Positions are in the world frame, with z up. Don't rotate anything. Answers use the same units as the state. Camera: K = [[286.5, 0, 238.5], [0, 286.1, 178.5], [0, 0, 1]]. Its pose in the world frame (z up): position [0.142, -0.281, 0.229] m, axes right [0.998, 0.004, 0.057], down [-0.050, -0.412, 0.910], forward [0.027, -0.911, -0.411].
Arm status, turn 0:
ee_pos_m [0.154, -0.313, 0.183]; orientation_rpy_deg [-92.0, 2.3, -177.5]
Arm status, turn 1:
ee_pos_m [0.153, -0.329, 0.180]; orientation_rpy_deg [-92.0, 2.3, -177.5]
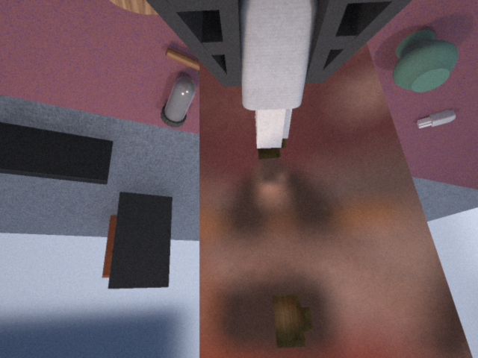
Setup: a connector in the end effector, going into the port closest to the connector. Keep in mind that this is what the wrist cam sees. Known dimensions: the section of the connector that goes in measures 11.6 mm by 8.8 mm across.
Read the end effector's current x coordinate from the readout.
0.153
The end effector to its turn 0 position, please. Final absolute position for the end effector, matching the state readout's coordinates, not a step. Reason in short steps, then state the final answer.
Now at [0.153, -0.329, 0.180]
Move by [0.001, 0.016, 0.003]
x: 0.153 + 0.001 = 0.154
y: -0.329 + 0.016 = -0.313
z: 0.180 + 0.003 = 0.183
Answer: [0.154, -0.313, 0.183]
